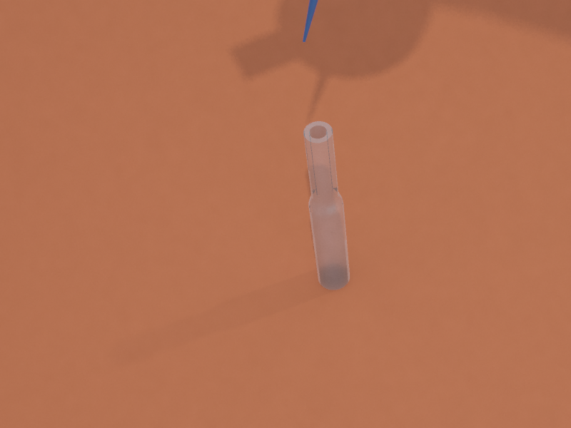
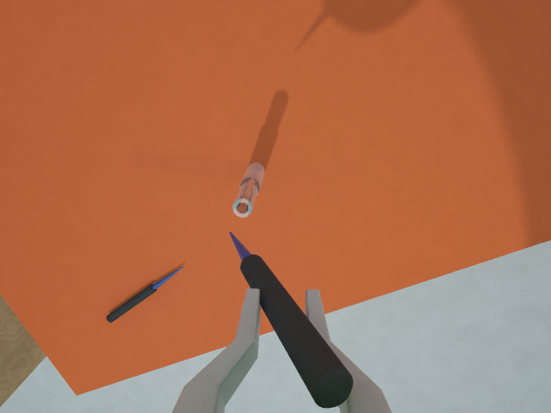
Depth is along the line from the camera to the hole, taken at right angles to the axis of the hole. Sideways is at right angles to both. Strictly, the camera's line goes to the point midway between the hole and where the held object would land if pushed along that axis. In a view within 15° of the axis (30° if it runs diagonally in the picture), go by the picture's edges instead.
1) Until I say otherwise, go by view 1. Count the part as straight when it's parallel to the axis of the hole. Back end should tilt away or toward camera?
toward
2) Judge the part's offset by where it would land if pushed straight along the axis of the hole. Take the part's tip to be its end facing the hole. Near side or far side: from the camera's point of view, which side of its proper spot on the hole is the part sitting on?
Far side
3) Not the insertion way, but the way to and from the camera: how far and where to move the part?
3.7 mm closer to the camera
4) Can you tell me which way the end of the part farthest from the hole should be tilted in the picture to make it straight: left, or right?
Left
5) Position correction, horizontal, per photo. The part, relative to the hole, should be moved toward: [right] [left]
Right
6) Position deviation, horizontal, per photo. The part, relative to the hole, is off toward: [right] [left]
Left
